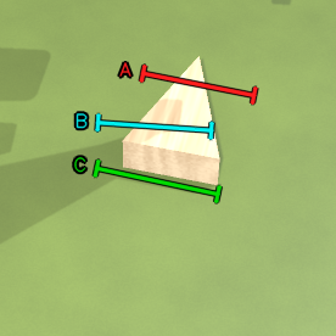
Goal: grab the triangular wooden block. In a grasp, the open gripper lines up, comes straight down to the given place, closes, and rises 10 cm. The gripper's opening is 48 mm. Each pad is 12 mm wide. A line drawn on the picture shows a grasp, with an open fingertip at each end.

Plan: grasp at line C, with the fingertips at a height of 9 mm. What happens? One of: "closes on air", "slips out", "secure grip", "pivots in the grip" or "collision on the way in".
closes on air
